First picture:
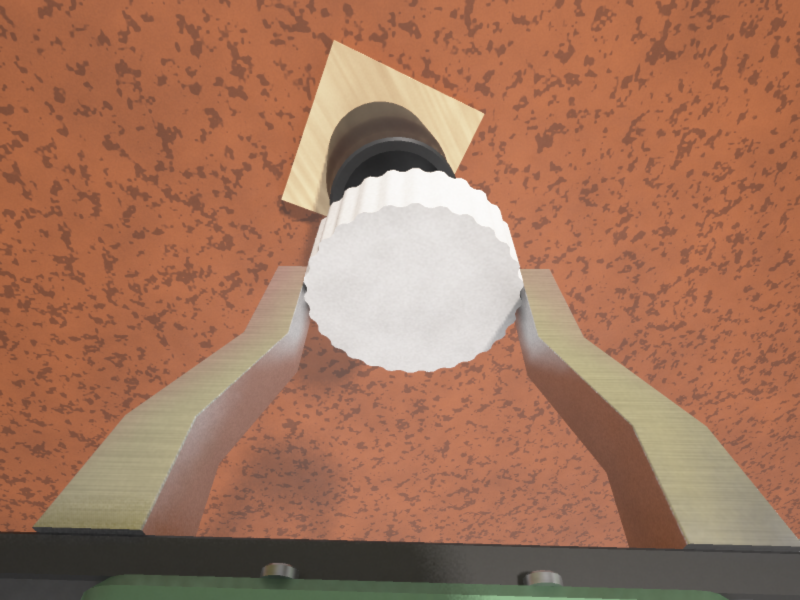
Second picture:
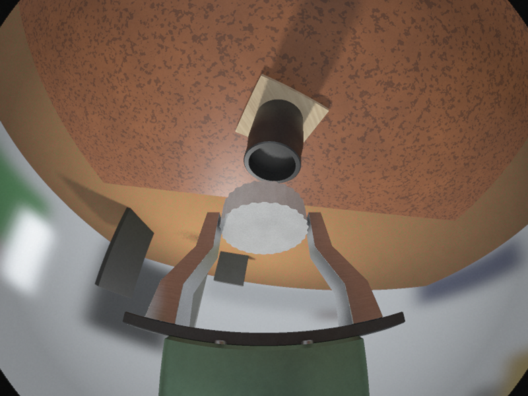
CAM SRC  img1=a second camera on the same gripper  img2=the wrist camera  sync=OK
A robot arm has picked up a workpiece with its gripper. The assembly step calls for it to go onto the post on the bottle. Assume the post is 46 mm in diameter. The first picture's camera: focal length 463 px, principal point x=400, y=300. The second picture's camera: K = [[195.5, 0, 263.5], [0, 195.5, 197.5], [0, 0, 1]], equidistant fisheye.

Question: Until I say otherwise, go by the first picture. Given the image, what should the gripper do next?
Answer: Tilt the workpiece's tail end 10° right and 7° towards the camera, pivoting on its leading end. Then guide it straight on.
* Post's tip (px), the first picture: x=395, y=205
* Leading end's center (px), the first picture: x=412, y=260
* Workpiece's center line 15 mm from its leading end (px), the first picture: x=412, y=296
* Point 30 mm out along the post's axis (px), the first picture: x=406, y=239
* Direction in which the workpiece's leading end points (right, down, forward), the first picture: [0.03, -0.65, 0.76]
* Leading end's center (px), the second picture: x=264, y=211
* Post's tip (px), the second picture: x=271, y=165
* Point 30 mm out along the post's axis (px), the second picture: x=266, y=195
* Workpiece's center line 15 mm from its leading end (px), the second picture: x=264, y=230
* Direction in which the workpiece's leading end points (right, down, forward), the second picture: [0.00, -0.70, 0.71]
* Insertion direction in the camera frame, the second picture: [0.14, -0.80, 0.58]
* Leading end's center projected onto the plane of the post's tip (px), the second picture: x=271, y=164
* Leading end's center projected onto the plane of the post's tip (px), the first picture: x=396, y=206
